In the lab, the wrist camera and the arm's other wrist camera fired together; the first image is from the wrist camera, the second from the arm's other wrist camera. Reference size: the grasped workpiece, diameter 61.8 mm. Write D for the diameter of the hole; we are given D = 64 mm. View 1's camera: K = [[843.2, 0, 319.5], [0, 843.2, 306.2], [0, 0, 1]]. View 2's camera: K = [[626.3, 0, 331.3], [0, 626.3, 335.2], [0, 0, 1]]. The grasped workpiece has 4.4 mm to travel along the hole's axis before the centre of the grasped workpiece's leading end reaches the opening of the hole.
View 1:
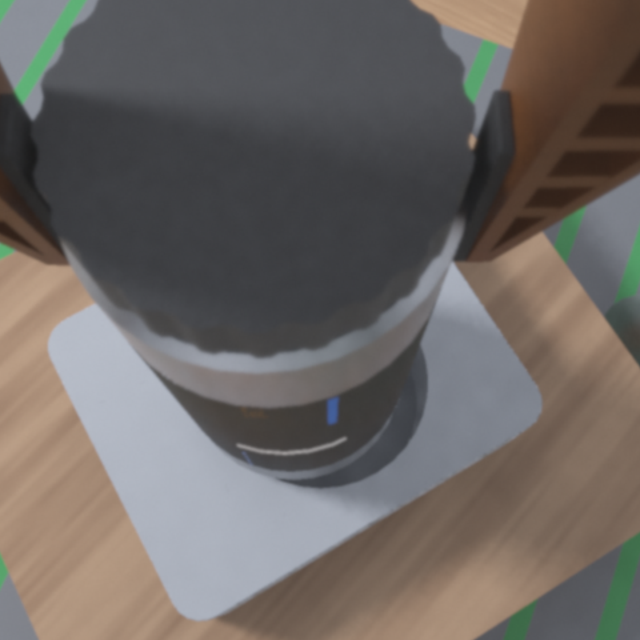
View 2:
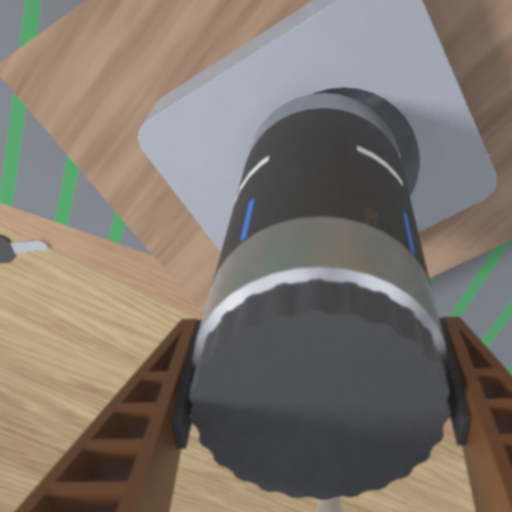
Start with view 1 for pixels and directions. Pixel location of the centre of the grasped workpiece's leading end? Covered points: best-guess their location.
(294, 373)
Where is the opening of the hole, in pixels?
(320, 378)
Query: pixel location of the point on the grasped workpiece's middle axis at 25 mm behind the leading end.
(291, 350)
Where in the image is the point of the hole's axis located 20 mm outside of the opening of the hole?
(320, 361)
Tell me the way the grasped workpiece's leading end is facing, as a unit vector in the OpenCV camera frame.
[0.01, 0.31, 0.95]
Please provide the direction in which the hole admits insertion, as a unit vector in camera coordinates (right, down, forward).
[-0.01, 0.31, 0.95]
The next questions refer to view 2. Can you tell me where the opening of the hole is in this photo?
(342, 167)
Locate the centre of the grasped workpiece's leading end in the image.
(324, 170)
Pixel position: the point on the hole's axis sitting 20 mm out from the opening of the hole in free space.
(344, 187)
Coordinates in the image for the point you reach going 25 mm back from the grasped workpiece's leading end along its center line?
(323, 196)
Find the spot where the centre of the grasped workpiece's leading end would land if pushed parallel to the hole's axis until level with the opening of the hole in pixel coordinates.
(324, 165)
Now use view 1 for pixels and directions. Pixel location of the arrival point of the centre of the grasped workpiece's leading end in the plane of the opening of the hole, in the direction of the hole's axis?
(295, 376)
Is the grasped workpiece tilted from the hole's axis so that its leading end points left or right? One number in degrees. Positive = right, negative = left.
1
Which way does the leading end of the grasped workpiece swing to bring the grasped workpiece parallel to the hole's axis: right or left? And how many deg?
1 deg left
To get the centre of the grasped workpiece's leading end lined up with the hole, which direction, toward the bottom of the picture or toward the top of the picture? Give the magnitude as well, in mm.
0.7 mm down
